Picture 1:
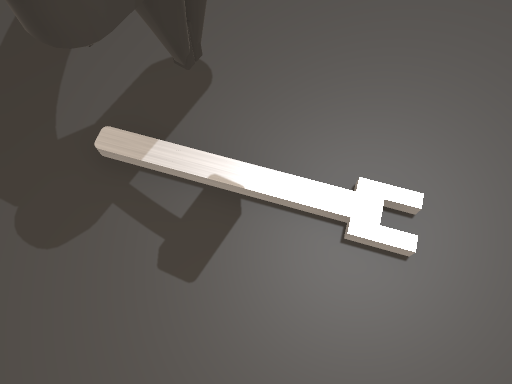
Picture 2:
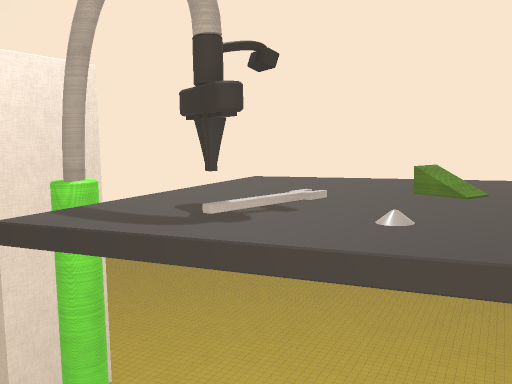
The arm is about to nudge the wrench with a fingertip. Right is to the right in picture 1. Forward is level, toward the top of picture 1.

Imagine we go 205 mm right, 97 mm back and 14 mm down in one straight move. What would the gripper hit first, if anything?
Nothing
